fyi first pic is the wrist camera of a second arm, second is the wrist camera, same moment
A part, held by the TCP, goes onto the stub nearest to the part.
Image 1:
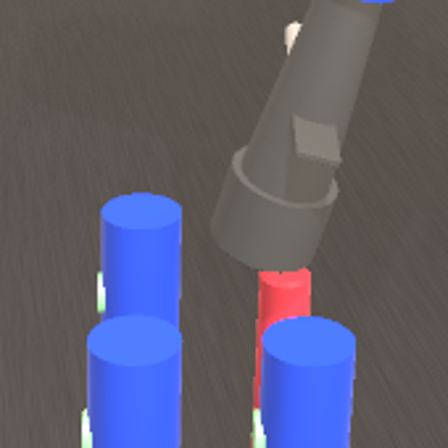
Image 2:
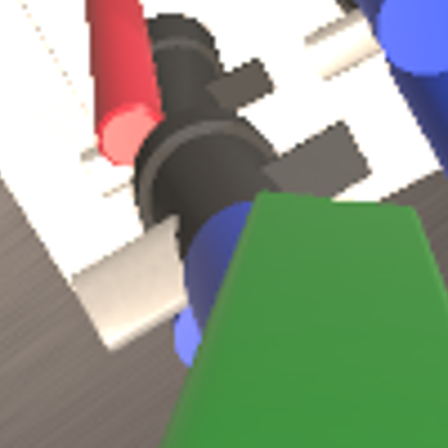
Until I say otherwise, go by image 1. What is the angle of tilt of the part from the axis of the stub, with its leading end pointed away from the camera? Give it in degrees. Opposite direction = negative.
6
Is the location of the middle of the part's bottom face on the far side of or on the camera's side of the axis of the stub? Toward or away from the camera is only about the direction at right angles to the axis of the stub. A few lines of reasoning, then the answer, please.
Image 1: leading end at (261,240), stub at (285,271)
Image 2: leading end at (203,177), stub at (131,139)
Let g be the gap along the axis, d the offset away from image 1's camera, and s the offset to the right in image 1
s ≈ -3.2 mm
In image 1 it looks 3.6 mm out along the axis: 0.88 g + 0.48 d = 3.6
In image 2 it looks 6.1 mm across the axis (right is positive): -0.96 d - 0.27 s = 6.1
Solving: g = 7.1 mm, d = -5.5 mm
=> Camera's side
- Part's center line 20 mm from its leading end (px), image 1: (310,105)
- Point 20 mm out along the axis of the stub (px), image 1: (293,128)
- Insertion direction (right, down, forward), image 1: [-0.04, 0.94, 0.35]
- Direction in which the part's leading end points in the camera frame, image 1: [-0.29, 0.85, 0.43]
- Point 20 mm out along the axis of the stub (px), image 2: (144,240)
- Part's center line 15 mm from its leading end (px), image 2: (221,209)
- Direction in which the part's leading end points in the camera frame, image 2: [-0.22, 0.01, 0.98]
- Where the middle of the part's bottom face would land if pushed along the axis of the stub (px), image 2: (196,144)
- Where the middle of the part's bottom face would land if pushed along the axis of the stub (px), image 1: (259,291)
